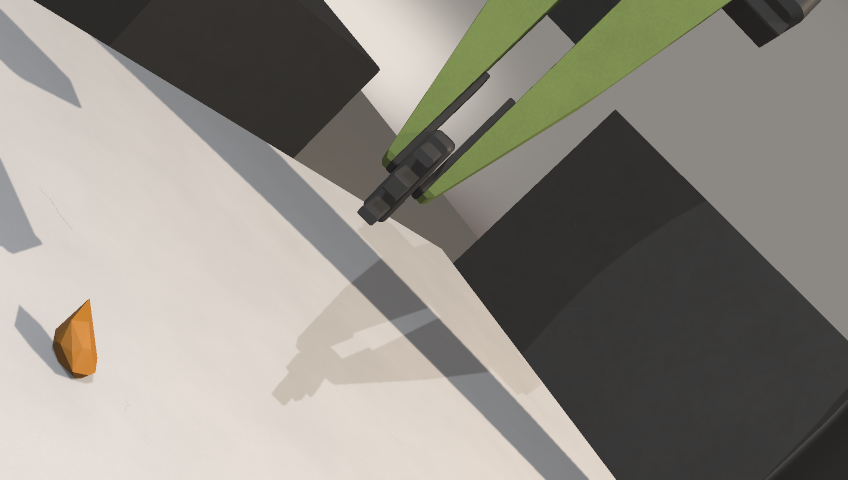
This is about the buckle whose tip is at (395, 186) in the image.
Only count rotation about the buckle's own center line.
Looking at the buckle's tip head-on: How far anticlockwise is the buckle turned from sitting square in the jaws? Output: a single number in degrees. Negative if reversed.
2

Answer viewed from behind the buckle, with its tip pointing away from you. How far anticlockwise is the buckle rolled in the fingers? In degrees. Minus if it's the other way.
-2

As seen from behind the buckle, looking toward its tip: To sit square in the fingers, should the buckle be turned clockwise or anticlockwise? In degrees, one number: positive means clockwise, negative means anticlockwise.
-2

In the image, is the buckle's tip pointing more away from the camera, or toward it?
Toward

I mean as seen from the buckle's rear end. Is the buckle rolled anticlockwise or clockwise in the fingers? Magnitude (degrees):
Clockwise, 2 deg
